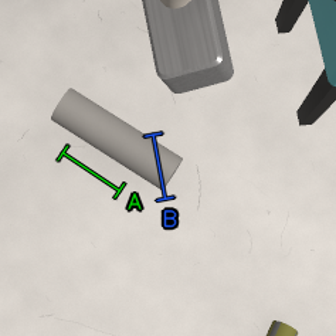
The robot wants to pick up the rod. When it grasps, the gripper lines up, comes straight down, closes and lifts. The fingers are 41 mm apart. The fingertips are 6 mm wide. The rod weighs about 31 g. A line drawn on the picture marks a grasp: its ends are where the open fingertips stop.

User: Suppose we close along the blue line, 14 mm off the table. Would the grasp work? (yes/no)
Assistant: no
